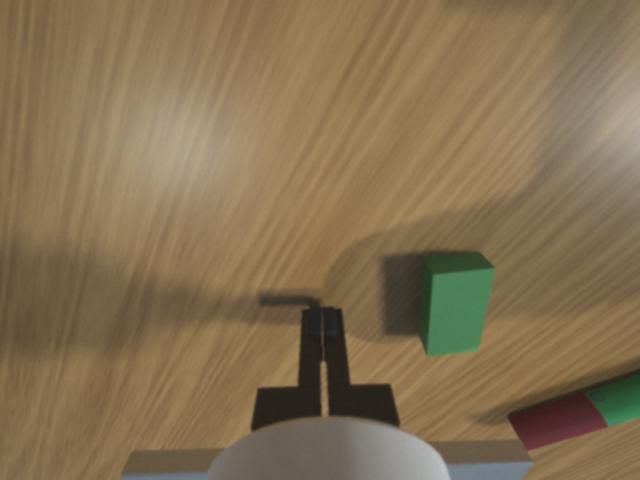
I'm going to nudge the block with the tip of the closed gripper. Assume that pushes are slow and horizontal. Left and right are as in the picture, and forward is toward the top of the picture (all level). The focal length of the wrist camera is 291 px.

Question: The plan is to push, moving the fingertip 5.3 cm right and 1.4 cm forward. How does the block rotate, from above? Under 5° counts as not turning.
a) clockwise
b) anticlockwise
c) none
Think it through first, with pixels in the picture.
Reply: The push goes from [322, 320] to [455, 293].
In the picture, it goes mostly right.
The center of mass is at [451, 306].
The push's line passes above the center of mass.
Pushing right, above the center of mass, turns it clockwise.
Answer: a
